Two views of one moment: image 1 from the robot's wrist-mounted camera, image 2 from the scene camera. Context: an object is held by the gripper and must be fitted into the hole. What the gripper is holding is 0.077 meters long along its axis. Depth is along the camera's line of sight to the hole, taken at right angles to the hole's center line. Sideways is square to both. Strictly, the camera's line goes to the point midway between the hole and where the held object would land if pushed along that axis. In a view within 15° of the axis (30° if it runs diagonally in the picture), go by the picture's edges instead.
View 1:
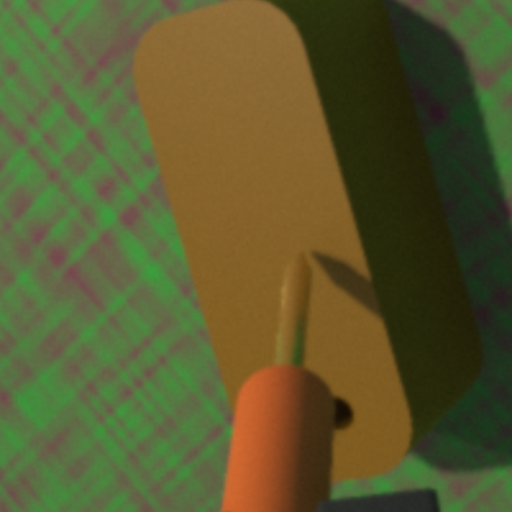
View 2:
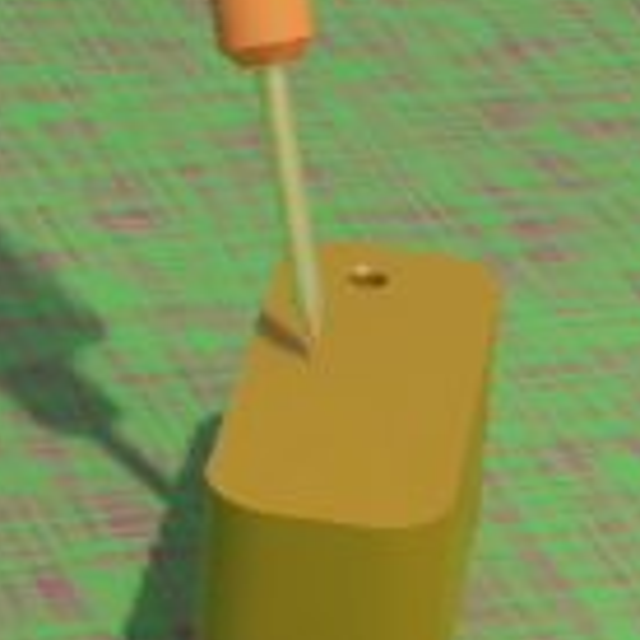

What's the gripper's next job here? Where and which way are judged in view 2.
Tilt the object's back end 15° right and 21° towards the camera, pivoting on its tip. Move the object 4.1 mm right and 18.9 mm away from the camera. Then slide it straight in.
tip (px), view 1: [300, 252]
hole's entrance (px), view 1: [336, 415]
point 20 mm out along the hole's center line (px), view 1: [254, 489]
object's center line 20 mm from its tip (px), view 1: [290, 356]
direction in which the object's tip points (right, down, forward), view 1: [0.00, -0.41, 0.91]
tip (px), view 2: [316, 347]
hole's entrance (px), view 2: [366, 276]
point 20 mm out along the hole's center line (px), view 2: [383, 84]
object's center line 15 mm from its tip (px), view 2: [289, 184]
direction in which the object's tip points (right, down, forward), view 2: [0.17, 0.98, -0.12]
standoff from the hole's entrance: 1.6 mm
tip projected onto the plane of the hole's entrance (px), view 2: [315, 363]
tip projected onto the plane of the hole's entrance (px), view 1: [306, 248]

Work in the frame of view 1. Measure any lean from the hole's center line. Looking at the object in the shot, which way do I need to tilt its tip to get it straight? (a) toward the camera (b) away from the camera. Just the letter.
a
